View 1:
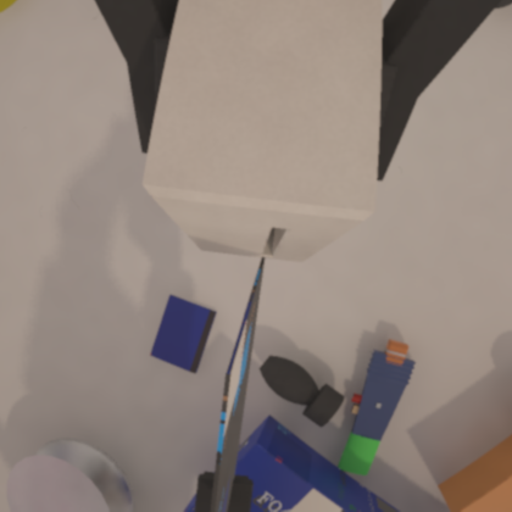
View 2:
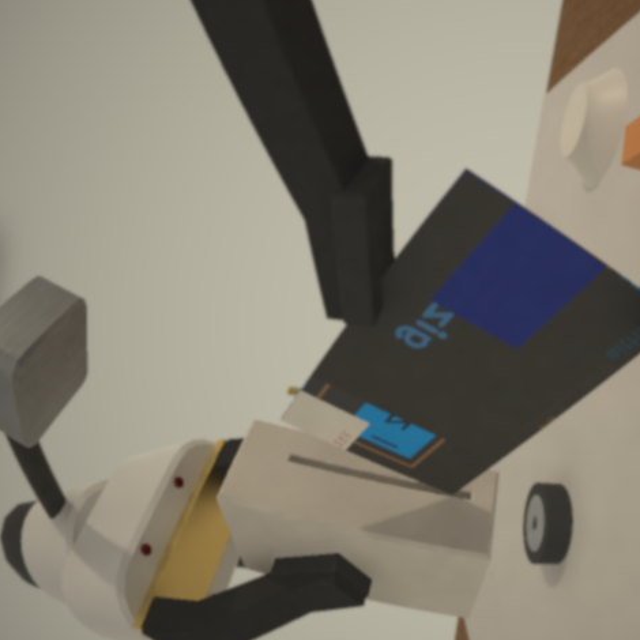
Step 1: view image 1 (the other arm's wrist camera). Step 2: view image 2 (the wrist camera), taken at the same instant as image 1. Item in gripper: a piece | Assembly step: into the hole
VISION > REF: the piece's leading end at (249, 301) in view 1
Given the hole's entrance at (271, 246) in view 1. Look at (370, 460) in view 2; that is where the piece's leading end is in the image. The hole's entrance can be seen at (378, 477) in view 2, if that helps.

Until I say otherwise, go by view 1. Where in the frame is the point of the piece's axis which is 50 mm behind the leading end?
(228, 465)

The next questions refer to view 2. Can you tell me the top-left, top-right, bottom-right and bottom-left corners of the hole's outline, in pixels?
(291, 453), (471, 492), (470, 499), (288, 460)

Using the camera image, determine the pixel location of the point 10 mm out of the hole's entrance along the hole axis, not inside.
(379, 457)

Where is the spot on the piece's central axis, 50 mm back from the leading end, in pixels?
(473, 359)

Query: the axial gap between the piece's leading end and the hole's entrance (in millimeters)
12.7 mm

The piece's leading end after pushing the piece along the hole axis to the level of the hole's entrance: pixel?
(370, 485)

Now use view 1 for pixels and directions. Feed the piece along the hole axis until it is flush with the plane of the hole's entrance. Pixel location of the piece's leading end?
(256, 243)

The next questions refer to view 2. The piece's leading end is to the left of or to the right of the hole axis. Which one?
Left

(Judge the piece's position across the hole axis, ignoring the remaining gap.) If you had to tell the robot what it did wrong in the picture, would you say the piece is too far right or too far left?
I'd say it's too far left.

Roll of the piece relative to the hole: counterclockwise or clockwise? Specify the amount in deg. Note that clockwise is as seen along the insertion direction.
Counterclockwise, 5 degrees

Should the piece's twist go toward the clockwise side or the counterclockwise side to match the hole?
clockwise

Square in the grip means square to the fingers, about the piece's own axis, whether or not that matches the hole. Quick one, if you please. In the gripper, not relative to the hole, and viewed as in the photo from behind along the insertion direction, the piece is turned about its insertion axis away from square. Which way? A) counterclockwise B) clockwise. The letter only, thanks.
A

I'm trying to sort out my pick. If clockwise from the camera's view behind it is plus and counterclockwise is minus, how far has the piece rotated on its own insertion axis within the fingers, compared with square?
-5°

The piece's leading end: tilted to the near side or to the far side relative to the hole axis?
Far side

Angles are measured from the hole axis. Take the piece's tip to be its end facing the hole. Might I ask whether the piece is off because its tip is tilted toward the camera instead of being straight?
No

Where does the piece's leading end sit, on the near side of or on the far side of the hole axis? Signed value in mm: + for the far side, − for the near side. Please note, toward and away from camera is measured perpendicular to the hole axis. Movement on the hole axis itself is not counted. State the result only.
-2.9

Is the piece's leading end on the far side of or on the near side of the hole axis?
Near side
